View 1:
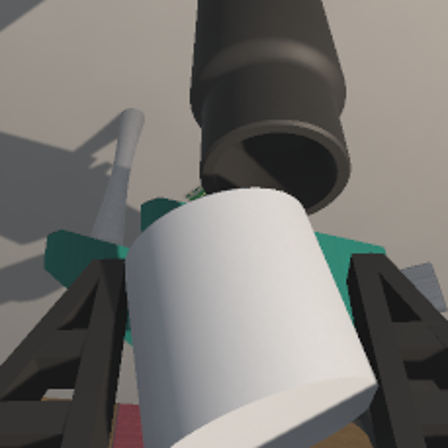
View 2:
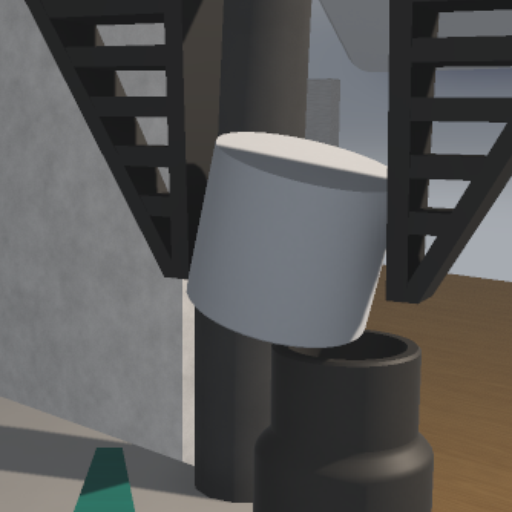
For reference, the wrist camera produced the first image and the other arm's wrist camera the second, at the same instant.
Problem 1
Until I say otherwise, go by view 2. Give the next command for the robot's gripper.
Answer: Swing the held item's rear end 12° left and 10° to the far side, pivoting on its leading end. Move the held item 11.5 mm right and 3.2 mm to the far side. Then slide it straight on.
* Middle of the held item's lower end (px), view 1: (218, 245)
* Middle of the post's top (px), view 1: (275, 177)
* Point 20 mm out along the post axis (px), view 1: (288, 305)
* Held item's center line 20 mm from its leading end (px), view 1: (257, 392)
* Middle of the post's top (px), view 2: (346, 344)
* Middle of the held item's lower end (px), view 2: (275, 306)
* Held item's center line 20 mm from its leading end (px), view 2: (303, 188)
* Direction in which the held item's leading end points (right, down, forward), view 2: [-0.21, 0.92, 0.32]
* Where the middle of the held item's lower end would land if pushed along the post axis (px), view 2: (275, 346)
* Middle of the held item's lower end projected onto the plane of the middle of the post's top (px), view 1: (218, 208)
